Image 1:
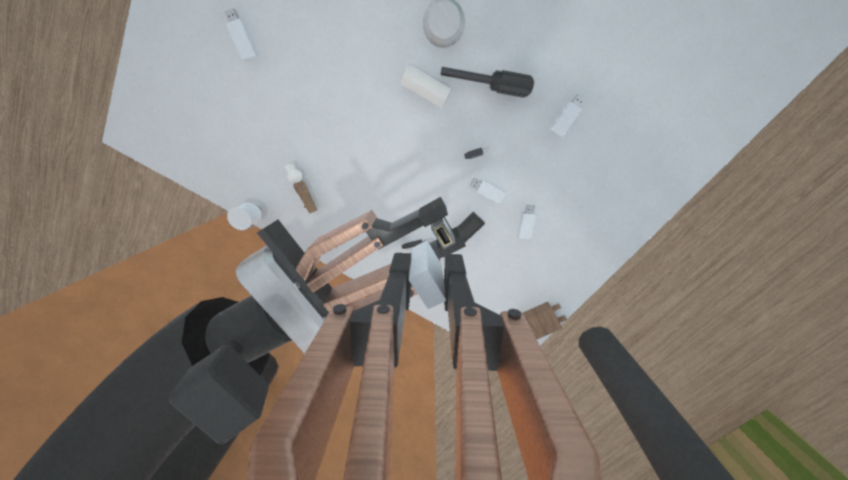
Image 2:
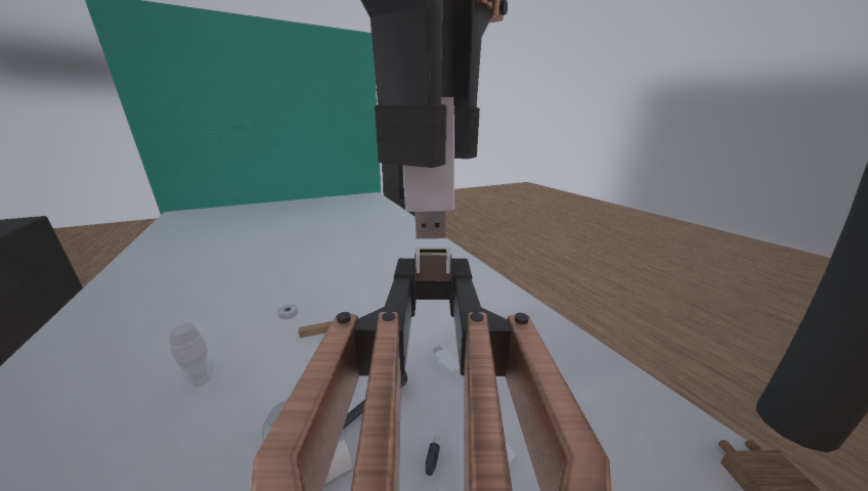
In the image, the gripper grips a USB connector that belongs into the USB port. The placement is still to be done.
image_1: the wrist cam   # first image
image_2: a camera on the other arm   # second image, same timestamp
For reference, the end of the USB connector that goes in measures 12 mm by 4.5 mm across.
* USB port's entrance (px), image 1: [443, 236]
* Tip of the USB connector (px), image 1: [427, 249]
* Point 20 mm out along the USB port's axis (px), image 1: [444, 248]
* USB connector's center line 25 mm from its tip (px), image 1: [427, 266]
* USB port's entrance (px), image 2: [433, 251]
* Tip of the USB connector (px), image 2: [431, 237]
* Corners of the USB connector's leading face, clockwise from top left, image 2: [416, 235], [445, 234], [445, 238], [416, 239]
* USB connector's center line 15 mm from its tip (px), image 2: [429, 200]
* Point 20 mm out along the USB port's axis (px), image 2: [433, 208]
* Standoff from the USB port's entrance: 11.3 mm
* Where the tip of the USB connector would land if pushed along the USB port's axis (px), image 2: [431, 262]
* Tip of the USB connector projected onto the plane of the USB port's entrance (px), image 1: [427, 242]
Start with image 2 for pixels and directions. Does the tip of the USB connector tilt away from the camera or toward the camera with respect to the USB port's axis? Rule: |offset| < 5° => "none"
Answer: none
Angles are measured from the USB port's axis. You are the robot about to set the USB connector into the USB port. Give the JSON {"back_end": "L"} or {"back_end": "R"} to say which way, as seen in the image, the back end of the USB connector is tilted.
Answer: {"back_end": "L"}
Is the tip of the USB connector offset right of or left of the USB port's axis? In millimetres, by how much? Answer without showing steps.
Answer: Left, 0.9 mm
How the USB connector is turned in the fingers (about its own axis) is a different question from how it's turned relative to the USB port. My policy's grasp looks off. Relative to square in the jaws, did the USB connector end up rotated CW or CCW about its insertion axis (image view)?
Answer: CCW
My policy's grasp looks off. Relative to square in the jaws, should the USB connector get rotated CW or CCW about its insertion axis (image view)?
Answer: CW
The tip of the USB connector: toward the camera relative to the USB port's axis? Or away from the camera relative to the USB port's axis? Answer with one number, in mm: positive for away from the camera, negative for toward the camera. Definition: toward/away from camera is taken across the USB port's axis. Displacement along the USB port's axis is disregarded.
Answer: -11.3
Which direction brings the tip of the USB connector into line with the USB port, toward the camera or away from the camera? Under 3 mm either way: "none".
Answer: Away
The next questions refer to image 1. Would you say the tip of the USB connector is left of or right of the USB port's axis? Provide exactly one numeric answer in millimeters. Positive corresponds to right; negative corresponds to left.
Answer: -10.4
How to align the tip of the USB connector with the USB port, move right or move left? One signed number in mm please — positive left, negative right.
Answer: -10.4
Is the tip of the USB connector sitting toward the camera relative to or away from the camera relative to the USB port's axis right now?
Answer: Away
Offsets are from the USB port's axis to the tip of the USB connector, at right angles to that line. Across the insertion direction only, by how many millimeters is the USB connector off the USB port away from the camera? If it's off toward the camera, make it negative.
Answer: +4.4 mm
